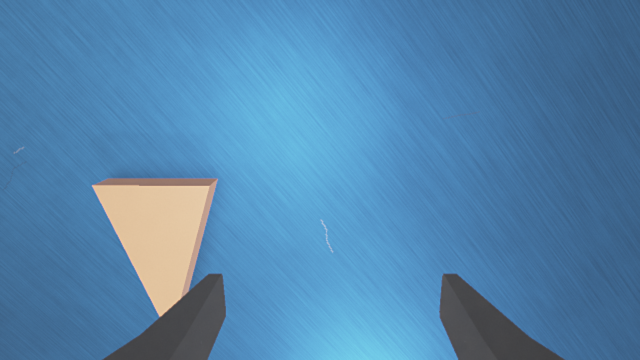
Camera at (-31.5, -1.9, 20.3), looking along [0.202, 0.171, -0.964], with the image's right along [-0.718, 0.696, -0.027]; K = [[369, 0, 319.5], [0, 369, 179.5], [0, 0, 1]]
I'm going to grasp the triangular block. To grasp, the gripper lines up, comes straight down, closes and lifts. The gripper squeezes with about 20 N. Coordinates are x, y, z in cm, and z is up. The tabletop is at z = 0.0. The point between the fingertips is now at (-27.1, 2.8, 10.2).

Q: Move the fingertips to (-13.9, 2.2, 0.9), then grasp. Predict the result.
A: It's held firmly, and lifts cleanly.

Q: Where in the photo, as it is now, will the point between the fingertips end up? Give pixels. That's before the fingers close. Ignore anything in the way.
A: (172, 332)

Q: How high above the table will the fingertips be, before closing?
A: 0.9 cm

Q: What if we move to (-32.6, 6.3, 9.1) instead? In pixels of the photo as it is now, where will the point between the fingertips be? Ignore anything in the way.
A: (529, 241)

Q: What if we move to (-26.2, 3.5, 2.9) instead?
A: (328, 234)

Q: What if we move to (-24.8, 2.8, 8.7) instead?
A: (287, 307)

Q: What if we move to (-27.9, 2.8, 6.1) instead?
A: (345, 226)

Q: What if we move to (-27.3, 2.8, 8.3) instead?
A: (335, 260)

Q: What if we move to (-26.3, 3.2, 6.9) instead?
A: (326, 265)

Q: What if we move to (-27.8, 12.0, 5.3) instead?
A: (475, 351)
